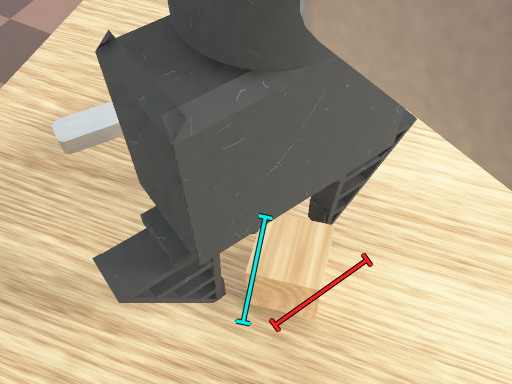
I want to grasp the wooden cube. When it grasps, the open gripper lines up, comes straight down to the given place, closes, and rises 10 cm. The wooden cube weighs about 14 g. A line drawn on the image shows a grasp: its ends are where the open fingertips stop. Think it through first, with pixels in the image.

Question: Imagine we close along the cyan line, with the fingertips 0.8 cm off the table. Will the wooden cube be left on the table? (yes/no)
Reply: Open fingertips: (243, 322) and (265, 217)
Way in: clear.
The fingers overlap it by 2.1 cm from their tips.
Width at the pads: 2.8 cm
Once gripped, the pads press on it head-on.
Weight: about 14 g
Center of mass: (290, 265), 1.4 cm horizontally from the middle of where it's gripped
The pads can hold that.
Answer: no
